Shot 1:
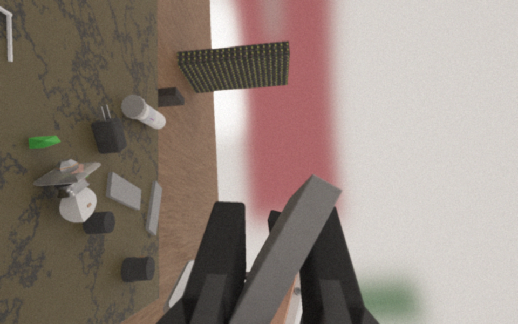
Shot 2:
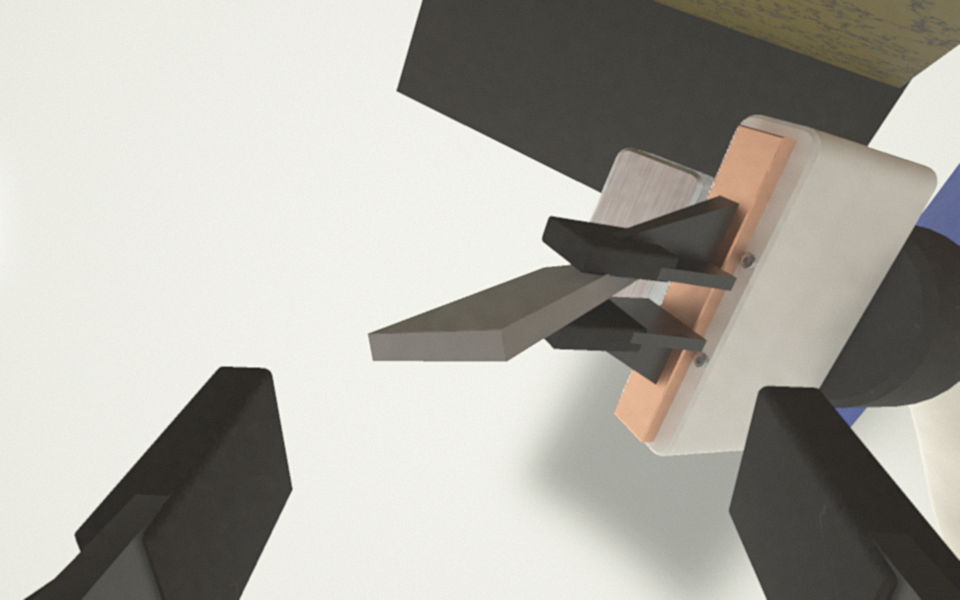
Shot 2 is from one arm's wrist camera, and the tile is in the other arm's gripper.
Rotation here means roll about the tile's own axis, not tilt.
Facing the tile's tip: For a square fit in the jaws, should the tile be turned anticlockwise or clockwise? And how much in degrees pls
28.1° clockwise

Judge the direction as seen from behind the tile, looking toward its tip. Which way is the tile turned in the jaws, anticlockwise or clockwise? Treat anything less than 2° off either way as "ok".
Clockwise

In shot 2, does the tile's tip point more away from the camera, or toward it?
Toward

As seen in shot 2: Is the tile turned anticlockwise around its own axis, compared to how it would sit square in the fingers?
Yes
